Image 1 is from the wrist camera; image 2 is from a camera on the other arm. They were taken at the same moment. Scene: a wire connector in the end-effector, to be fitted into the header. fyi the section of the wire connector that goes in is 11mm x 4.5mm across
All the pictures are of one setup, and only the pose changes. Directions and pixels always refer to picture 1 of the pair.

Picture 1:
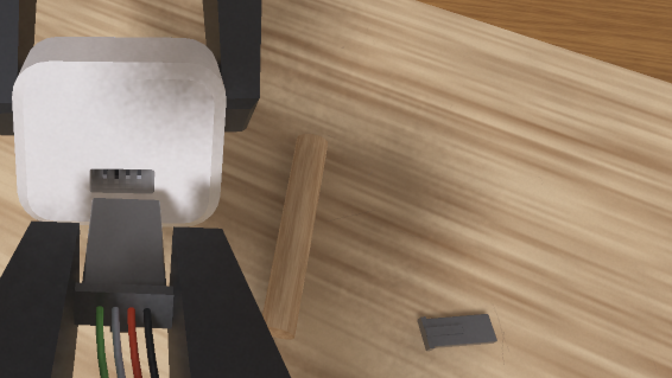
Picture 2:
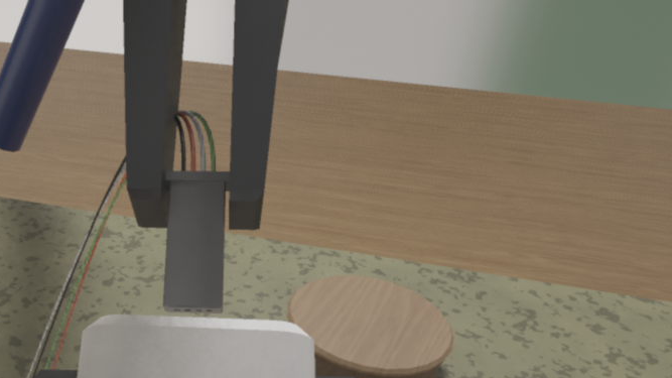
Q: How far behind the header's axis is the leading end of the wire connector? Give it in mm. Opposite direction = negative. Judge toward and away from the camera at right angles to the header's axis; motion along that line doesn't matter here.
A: 1.3
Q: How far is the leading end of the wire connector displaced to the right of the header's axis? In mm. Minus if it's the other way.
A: 0.9
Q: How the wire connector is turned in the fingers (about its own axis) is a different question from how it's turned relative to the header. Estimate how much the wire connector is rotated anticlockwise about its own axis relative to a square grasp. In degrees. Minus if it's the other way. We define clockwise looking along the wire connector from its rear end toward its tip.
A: 0
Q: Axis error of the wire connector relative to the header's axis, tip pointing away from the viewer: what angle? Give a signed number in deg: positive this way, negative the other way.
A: 4
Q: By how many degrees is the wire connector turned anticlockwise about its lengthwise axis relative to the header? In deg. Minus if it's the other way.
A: -1

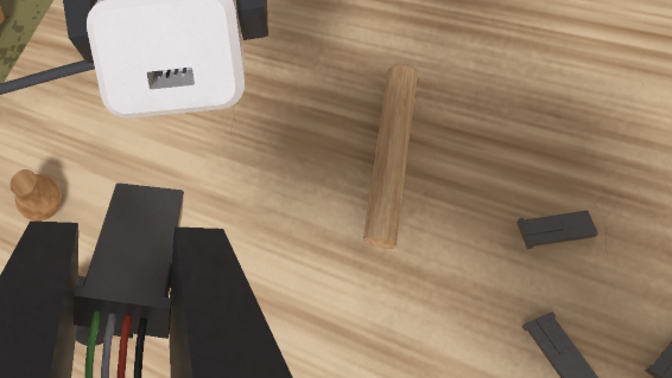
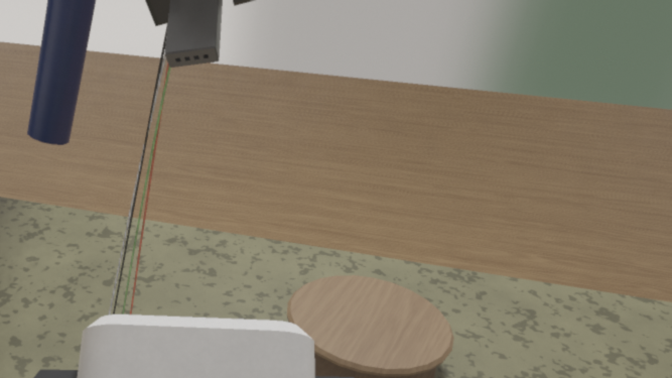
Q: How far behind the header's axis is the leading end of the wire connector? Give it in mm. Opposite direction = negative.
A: -4.5
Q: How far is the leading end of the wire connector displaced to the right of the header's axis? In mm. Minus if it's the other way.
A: 2.0
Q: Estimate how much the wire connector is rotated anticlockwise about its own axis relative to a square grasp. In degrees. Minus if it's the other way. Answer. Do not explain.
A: 1
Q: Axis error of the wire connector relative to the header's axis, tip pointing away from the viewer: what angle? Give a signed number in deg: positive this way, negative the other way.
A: -3
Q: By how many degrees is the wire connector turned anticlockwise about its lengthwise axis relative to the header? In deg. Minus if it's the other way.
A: -12

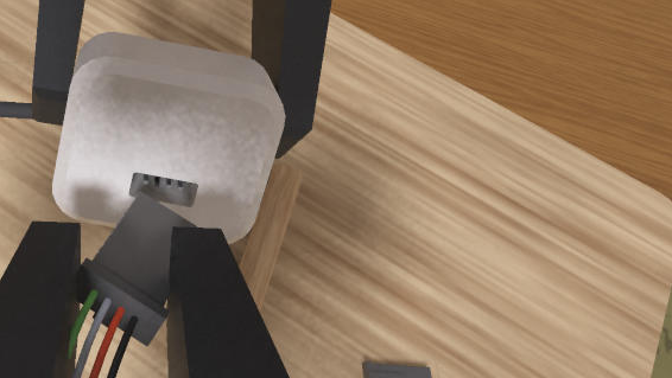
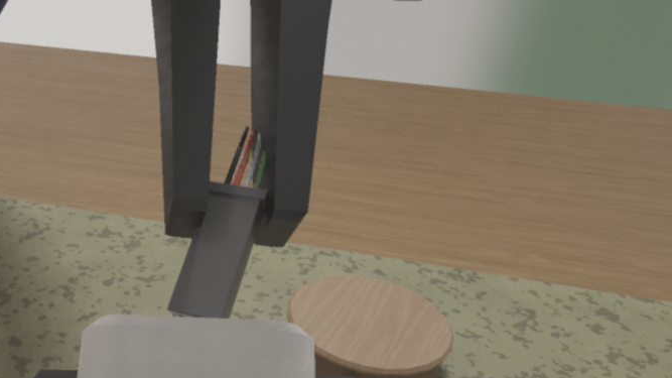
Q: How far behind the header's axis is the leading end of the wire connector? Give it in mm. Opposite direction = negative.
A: 2.0
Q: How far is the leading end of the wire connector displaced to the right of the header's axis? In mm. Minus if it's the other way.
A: -0.3
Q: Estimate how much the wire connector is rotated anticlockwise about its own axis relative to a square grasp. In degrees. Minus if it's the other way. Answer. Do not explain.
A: -26
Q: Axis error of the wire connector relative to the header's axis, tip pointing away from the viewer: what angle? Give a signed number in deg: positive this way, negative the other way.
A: 8
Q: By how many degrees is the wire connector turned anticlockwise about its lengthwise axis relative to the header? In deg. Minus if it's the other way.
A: -15

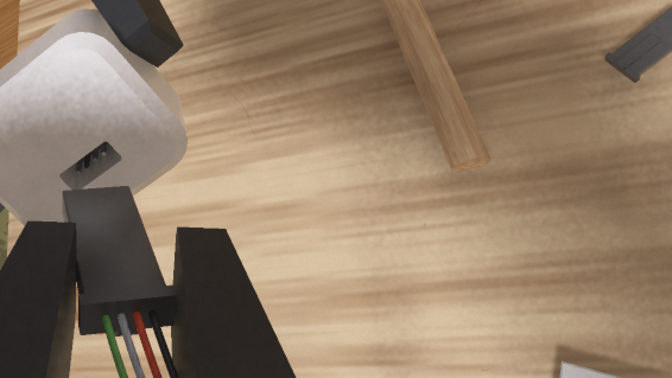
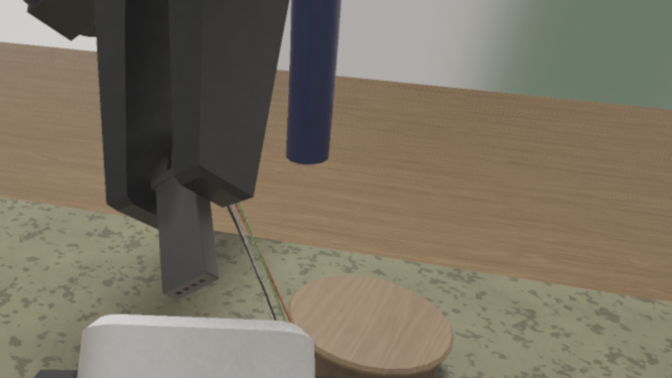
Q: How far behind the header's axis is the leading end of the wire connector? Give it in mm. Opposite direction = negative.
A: -0.8
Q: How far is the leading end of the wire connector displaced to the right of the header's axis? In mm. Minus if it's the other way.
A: 1.4
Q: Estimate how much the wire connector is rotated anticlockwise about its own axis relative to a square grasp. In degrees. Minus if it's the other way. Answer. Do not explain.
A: 0
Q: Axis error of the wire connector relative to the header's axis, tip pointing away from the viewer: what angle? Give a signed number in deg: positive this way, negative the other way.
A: -1
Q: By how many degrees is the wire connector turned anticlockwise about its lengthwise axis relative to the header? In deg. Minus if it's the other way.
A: -41

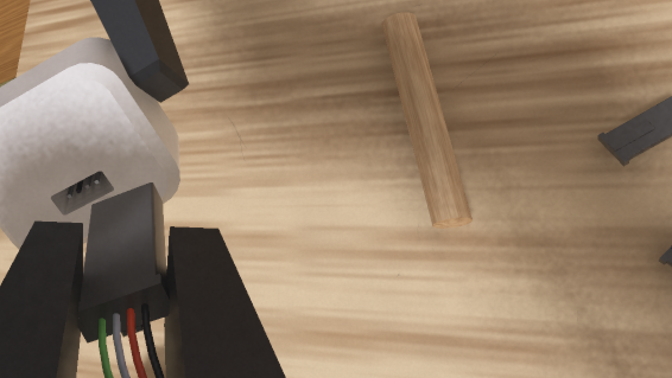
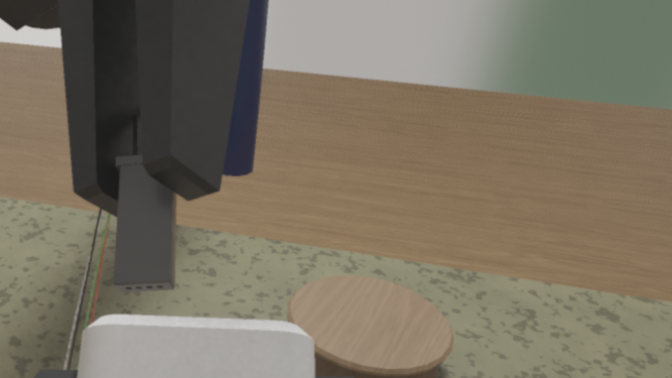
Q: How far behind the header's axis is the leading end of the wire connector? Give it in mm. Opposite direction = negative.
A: -6.4
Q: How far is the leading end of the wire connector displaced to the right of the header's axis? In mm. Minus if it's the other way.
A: 7.9
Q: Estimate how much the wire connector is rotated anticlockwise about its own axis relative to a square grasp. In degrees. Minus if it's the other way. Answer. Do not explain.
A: 26
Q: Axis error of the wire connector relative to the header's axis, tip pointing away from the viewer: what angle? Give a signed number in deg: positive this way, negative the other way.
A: 2
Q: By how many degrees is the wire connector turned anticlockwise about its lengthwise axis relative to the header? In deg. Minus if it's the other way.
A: -8

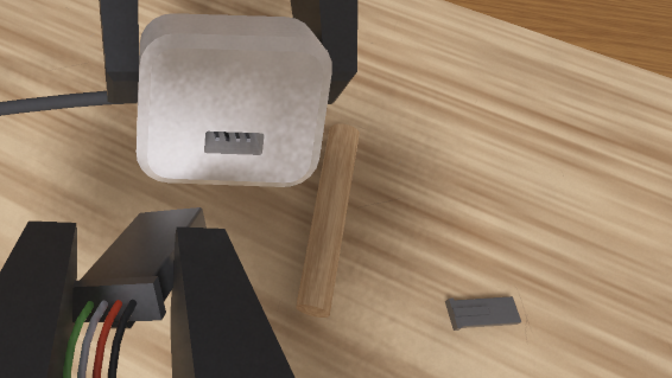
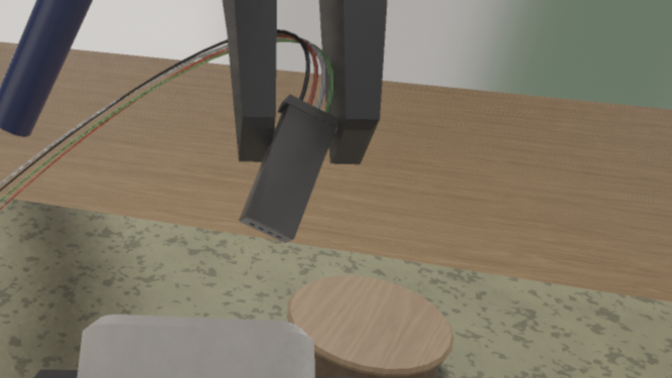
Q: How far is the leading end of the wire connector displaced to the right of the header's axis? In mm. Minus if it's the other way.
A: -12.9
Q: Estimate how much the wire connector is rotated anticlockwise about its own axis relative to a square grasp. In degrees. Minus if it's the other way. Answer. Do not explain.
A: 16
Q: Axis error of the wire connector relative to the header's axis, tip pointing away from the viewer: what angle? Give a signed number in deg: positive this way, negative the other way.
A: 12
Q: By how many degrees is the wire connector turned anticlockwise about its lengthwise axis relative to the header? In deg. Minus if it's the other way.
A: 17
